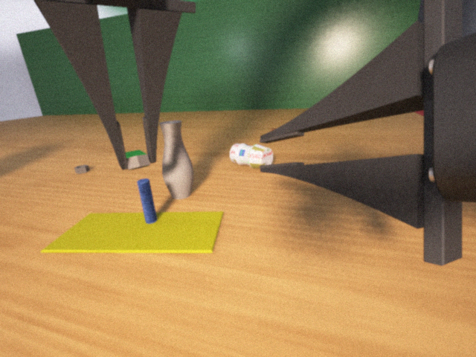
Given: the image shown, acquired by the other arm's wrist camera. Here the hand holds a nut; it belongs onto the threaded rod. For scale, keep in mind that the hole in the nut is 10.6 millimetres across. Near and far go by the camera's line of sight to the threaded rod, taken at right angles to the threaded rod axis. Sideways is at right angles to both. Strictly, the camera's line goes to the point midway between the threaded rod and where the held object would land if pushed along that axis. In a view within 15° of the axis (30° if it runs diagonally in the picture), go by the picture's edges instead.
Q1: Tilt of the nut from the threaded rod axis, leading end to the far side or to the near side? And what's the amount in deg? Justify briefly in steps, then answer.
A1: If it were straight, the nut would be seen about 75° from end-on
It's seen about 94° from end-on
Its back end leans 94 - 75 = 19° to the far side, so its leading end points to the near side
=> 19° to the near side
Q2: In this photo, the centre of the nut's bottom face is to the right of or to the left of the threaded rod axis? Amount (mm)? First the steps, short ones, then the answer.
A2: Leading end at [139, 167], threaded rod at [143, 180]
Gap along the axis ≈ 11.9 mm
Pushed straight on, it lands at [142, 181]
Its miss has a component of 1.0 px left
Scale that way ≈ 1.33 px/mm
Offset = 1.0 / 1.33 = 0.8 mm
=> 0.8 mm left
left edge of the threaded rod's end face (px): [136, 181]
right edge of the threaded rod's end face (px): [149, 179]
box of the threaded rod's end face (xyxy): [136, 178, 149, 182]
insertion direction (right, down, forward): [0.06, 0.93, 0.36]
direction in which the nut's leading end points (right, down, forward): [0.23, 0.97, 0.07]
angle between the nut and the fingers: 34°
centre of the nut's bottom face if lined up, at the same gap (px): [140, 166]
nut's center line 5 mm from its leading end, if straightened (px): [138, 161]
